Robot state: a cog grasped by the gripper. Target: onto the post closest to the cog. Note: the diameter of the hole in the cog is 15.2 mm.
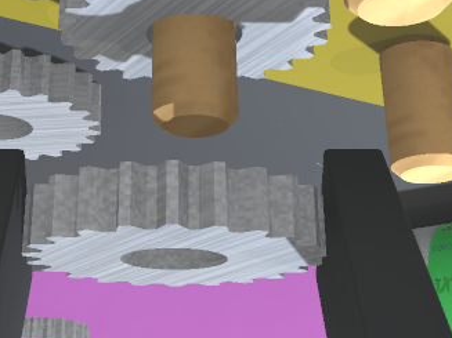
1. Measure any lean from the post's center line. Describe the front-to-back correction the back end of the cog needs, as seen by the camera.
Leaning toward the camera
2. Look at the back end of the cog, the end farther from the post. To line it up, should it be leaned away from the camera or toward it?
Toward it
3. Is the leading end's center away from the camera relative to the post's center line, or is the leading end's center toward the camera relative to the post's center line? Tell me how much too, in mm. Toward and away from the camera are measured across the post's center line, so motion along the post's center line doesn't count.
1 mm away
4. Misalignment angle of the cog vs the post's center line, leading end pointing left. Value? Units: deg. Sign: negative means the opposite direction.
0
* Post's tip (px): (194, 126)
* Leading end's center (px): (174, 201)
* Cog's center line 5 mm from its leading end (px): (174, 237)
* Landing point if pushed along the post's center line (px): (174, 128)
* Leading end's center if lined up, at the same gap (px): (195, 200)
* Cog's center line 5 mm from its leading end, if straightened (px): (174, 236)
